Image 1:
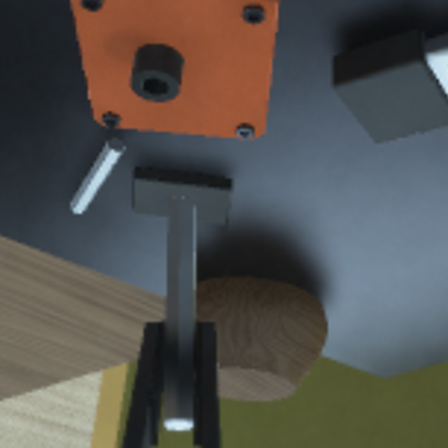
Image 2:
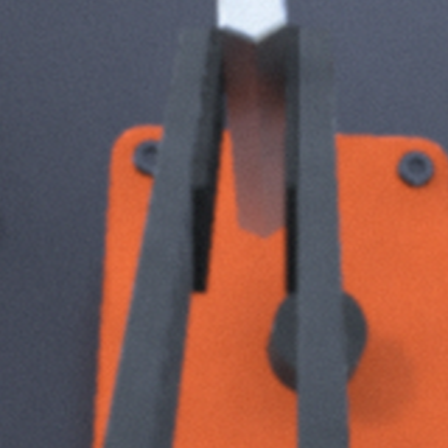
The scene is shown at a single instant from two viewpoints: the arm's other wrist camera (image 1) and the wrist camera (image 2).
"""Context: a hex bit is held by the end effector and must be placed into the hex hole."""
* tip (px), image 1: (182, 203)
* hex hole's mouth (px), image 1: (154, 86)
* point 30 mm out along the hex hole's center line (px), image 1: (137, 190)
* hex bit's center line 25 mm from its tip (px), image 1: (180, 299)
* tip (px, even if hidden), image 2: (262, 212)
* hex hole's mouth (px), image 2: (320, 329)
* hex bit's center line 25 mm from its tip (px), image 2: (258, 128)
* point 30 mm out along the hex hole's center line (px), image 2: (350, 240)
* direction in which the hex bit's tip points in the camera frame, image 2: [0.00, 0.51, 0.86]
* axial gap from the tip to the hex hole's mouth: 31 mm
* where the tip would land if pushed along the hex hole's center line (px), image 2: (242, 304)
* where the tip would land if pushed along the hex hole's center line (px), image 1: (196, 97)
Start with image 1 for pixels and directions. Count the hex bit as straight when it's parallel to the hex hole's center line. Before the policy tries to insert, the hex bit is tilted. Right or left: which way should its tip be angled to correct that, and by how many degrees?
Right, 5.7 degrees
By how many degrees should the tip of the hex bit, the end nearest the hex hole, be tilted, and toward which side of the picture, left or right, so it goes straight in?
5.7° to the right
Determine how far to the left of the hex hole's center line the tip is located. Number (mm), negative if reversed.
-11
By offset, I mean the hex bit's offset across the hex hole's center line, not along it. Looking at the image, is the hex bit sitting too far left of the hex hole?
No
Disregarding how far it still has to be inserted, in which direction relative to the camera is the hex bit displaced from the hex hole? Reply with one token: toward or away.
away
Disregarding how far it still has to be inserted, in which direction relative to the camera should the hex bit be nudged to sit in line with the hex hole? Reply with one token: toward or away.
toward
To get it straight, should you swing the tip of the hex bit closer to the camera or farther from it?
closer
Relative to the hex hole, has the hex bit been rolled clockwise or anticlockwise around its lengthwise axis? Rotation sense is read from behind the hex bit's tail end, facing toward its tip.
anticlockwise
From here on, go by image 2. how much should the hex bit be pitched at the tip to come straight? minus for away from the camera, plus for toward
+4.3°
